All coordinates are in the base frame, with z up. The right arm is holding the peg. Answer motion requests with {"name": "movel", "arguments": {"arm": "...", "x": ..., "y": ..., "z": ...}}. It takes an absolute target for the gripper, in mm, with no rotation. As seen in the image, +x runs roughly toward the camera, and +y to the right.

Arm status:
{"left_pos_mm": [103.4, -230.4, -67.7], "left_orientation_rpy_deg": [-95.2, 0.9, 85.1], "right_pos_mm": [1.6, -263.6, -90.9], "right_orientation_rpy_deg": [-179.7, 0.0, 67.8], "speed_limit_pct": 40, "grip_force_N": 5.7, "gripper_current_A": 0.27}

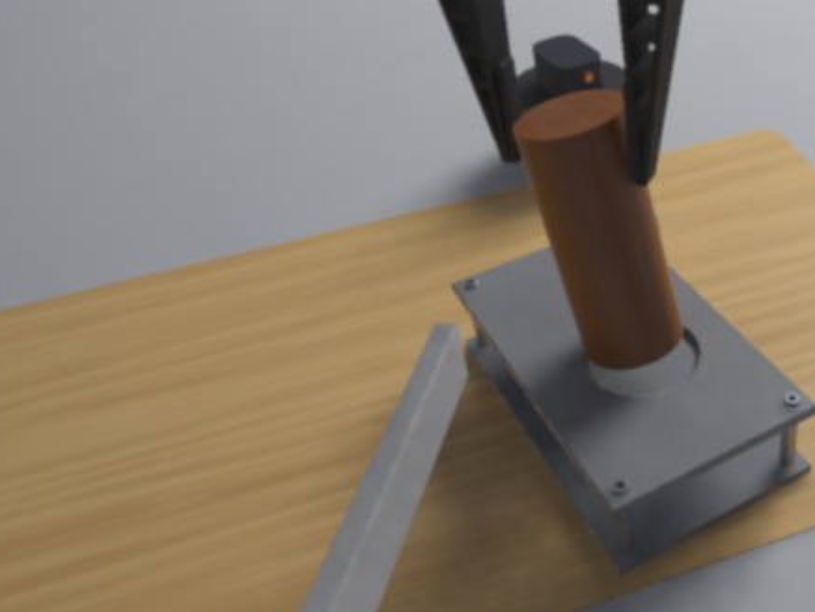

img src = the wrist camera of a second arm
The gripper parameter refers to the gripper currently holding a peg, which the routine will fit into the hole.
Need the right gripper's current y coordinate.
-263.6
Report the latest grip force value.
5.7 N
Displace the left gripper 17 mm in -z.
{"name": "movel", "arguments": {"arm": "left", "x": 103.4, "y": -230.4, "z": -84.7}}
